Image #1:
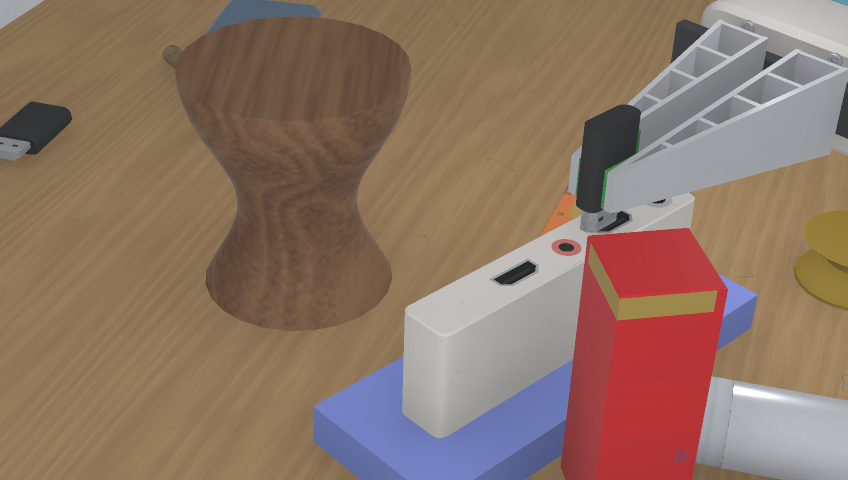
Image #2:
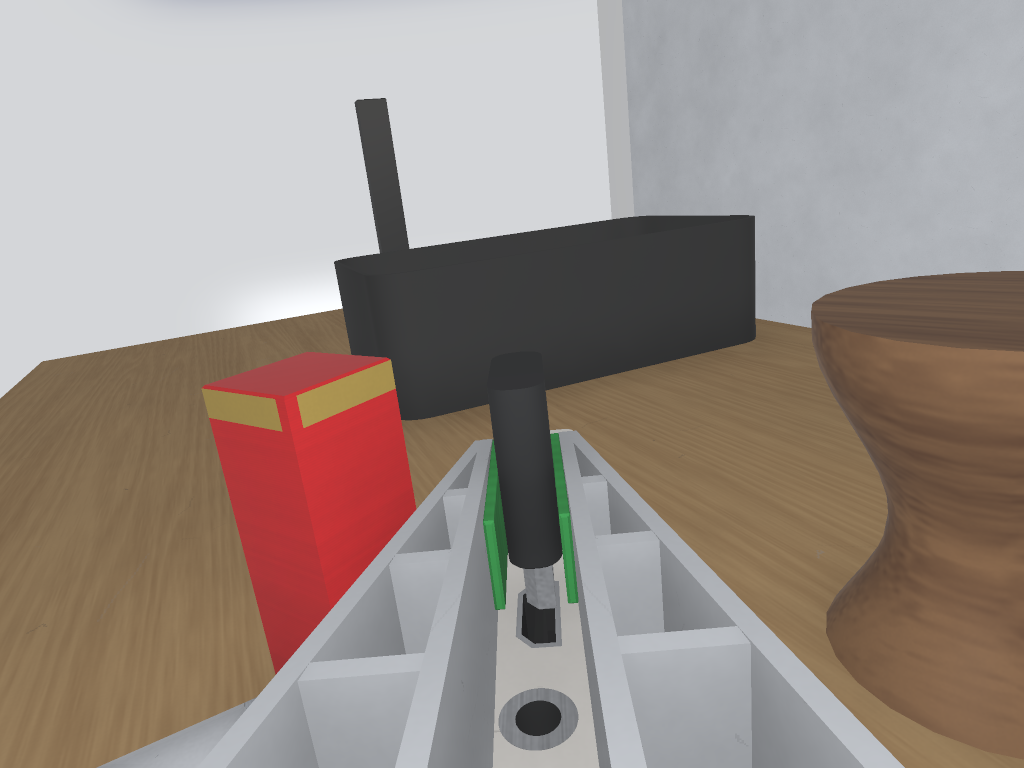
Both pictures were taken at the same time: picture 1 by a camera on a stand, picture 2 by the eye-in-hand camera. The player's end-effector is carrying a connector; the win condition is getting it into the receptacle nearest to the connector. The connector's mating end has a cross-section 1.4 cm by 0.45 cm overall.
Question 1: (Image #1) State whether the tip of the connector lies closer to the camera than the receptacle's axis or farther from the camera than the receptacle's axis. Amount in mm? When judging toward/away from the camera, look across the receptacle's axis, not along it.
4.1 mm closer
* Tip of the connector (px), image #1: [600, 224]
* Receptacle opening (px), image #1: [612, 222]
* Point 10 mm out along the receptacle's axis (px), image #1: [616, 194]
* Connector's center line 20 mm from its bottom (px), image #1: [607, 167]
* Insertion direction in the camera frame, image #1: [-0.03, 0.83, 0.55]
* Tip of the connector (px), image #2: [540, 584]
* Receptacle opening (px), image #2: [538, 612]
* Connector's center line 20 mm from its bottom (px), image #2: [527, 472]
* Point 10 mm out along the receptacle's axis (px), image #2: [532, 556]
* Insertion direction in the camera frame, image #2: [0.11, 0.95, 0.29]
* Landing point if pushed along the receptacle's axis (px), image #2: [541, 591]
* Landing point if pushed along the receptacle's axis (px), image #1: [599, 228]
